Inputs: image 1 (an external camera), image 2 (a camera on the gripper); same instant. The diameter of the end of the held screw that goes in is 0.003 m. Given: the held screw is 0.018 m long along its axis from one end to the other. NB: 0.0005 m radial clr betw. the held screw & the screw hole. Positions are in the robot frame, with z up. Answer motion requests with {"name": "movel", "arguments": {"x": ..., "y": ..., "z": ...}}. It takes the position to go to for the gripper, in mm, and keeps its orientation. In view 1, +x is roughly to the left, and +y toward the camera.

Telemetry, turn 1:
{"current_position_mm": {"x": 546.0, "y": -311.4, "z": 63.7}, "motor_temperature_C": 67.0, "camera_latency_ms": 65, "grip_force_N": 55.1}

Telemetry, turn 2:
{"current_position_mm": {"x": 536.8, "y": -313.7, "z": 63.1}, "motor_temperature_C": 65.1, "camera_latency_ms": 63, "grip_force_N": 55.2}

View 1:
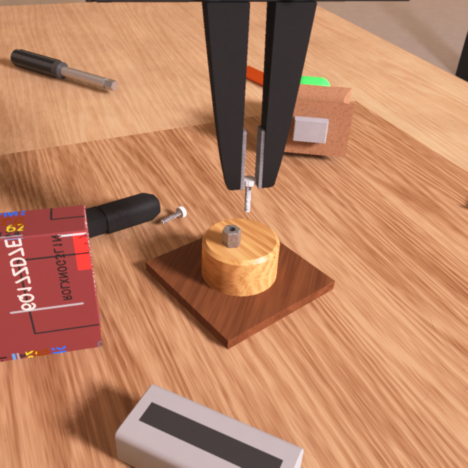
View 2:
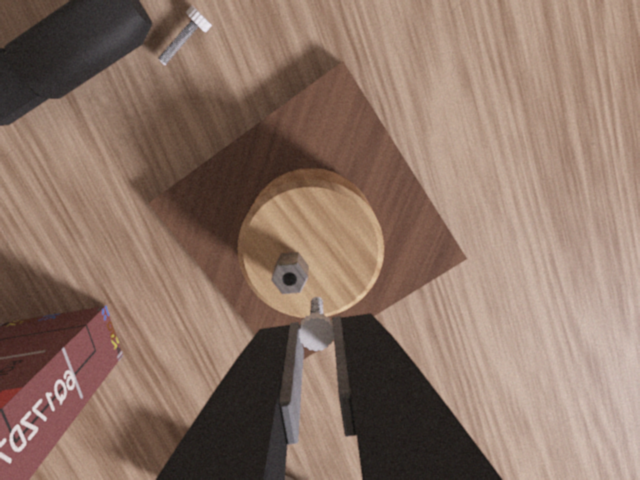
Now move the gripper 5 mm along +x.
{"name": "movel", "arguments": {"x": 541.8, "y": -313.7, "z": 63.1}}
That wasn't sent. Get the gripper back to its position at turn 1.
{"name": "movel", "arguments": {"x": 546.0, "y": -311.4, "z": 63.7}}
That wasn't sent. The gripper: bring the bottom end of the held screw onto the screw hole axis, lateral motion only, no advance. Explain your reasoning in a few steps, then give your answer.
Now at {"x": 536.8, "y": -313.7, "z": 63.1}
Move by {"x": 7.0, "y": -1.3, "z": 0.0}
x: 536.8 + 7.0 = 543.8
y: -313.7 - 1.3 = -315.0
z: 63.1 + 0.0 = 63.1
Answer: {"name": "movel", "arguments": {"x": 543.8, "y": -315.0, "z": 63.1}}
